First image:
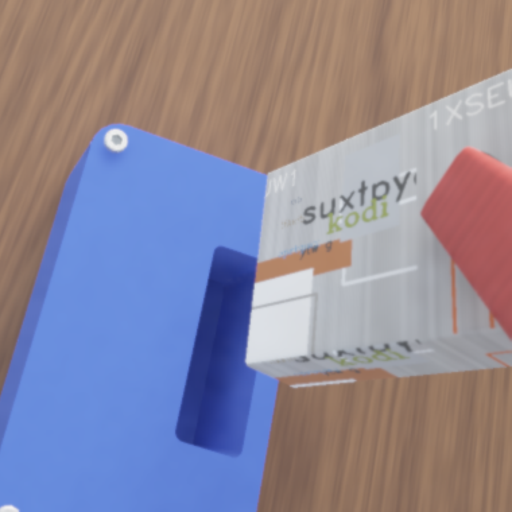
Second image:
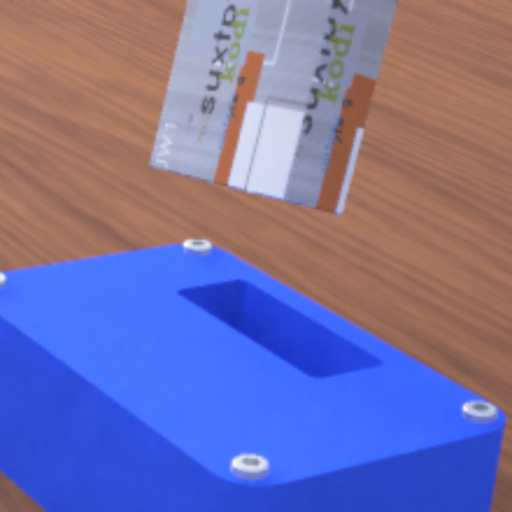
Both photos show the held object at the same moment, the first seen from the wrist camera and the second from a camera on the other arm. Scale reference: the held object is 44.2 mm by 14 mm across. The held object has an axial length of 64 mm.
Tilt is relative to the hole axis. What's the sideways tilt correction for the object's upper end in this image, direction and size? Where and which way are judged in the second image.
Left, 9°

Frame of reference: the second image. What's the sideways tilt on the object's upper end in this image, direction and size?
Right, 9°

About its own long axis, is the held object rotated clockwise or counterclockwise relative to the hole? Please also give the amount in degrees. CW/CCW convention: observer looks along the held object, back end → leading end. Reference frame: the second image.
1° clockwise

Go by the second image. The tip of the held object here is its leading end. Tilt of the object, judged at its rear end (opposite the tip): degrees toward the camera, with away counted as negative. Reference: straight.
-17°

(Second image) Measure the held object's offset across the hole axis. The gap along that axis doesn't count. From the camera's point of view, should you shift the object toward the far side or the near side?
The near side
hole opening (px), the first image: (227, 347)
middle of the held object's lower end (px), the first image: (280, 274)
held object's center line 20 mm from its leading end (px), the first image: (361, 252)
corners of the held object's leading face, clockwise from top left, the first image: (266, 171), (310, 198), (295, 388), (244, 365)
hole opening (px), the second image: (276, 326)
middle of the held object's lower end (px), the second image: (241, 189)
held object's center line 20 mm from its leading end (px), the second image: (268, 80)
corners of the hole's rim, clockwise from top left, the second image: (173, 290), (242, 278), (388, 364), (315, 379)
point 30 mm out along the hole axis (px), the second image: (291, 167)
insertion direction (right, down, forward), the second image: [-0.05, 0.85, 0.52]
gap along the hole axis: 22 mm
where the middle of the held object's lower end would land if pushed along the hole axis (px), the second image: (232, 301)
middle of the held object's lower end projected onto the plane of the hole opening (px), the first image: (236, 290)

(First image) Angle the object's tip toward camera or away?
away

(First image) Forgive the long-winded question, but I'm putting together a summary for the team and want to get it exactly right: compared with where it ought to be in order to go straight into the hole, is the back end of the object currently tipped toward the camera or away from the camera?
Away
